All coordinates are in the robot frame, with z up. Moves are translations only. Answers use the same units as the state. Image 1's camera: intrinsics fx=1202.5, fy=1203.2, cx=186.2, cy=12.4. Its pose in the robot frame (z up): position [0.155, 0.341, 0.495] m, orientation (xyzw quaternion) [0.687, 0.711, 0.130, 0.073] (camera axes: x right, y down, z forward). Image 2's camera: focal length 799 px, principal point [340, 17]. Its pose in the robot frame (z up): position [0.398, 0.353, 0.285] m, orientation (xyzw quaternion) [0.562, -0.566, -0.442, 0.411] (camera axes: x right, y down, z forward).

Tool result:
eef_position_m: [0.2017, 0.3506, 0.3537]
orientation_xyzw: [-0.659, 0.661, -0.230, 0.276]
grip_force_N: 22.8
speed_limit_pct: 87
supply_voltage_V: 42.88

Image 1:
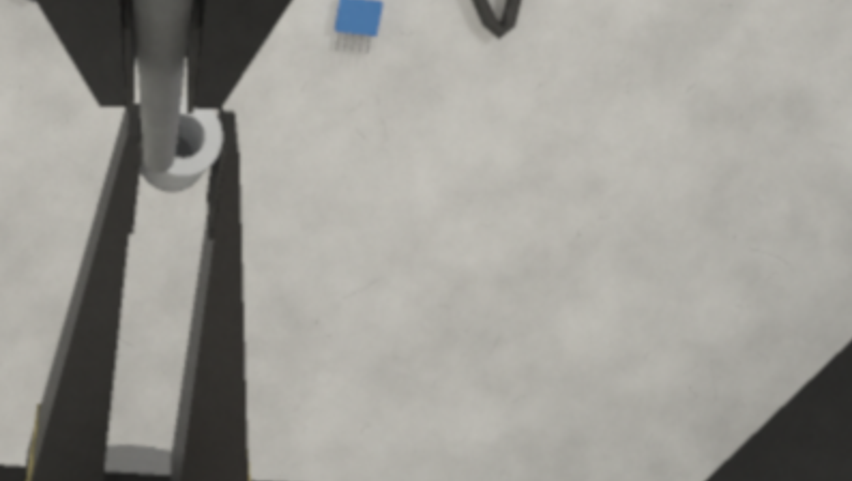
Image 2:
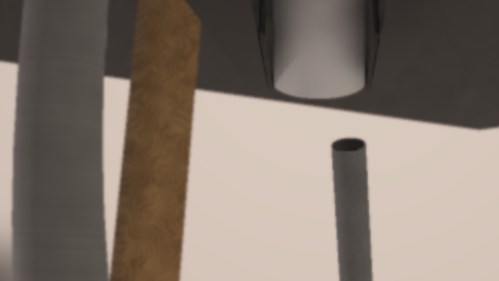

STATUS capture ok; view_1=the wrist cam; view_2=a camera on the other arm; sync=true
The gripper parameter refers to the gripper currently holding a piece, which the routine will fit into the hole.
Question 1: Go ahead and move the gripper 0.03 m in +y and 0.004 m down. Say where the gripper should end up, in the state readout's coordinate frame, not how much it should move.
[0.2017, 0.3806, 0.3497]

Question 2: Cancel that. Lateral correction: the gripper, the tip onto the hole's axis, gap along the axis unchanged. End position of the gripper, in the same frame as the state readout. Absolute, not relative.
[0.1965, 0.3563, 0.3506]
